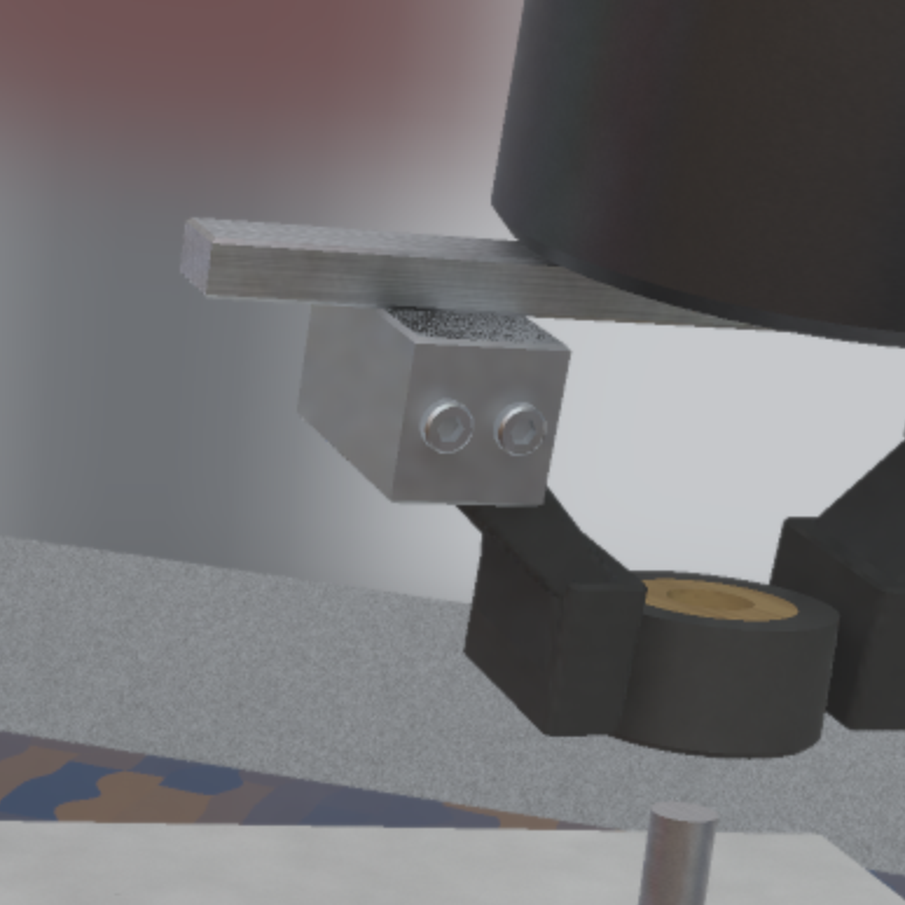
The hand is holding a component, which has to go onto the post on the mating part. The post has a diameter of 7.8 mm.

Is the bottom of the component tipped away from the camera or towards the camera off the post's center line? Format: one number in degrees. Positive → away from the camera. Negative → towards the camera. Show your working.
Bottom at (692, 724)
10 mm back along its center line: (704, 640)
If it were straight, that would be at (704, 640)
The difference has a component of 0.1 px towards the camera
At about 1.84 px/mm, that's 0.1 / 1.84 = 0.1 mm
Its top leans asin(0.1 / 10) = 1° that way, so its bottom points away from the camera
=> 1

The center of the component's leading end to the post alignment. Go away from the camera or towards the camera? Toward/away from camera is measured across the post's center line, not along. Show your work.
Bottom at (692, 724), post at (684, 811)
Gap along the axis ≈ 9.8 mm
Pushed straight on, it lands at (681, 804)
Its miss has a component of 6.6 px away from the camera
Scale that way ≈ 2.36 px/mm
Offset = 6.6 / 2.36 = 2.8 mm
=> towards

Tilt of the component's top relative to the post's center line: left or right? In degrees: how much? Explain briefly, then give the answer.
Bottom at (692, 724)
10 mm back along its center line: (704, 640)
If it were straight, that would be at (704, 640)
The difference has a component of 0.4 px right
At about 8.74 px/mm, that's 0.4 / 8.74 = 0.0 mm
Its top leans asin(0.0 / 10) = 0° that way
=> 0°

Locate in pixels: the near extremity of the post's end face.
(682, 820)

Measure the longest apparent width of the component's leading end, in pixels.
255 px

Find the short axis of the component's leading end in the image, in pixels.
62 px

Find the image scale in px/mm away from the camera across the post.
2.4

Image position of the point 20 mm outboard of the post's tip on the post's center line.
(707, 644)

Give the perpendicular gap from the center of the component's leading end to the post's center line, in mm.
2.8 mm
